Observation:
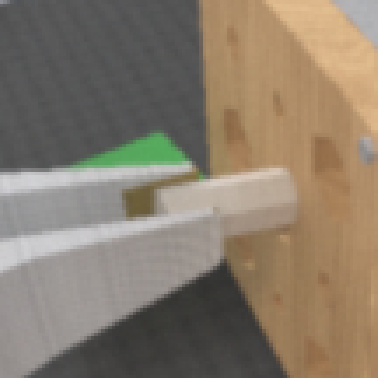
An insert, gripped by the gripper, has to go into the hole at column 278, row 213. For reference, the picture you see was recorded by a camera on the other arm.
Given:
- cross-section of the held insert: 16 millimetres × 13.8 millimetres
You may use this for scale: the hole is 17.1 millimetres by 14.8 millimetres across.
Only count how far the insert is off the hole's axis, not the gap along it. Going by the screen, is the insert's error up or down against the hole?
The error is up on the screen.
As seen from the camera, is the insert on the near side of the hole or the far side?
near
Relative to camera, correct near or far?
Far
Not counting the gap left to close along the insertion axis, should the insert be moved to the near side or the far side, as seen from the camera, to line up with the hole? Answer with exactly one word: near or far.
far
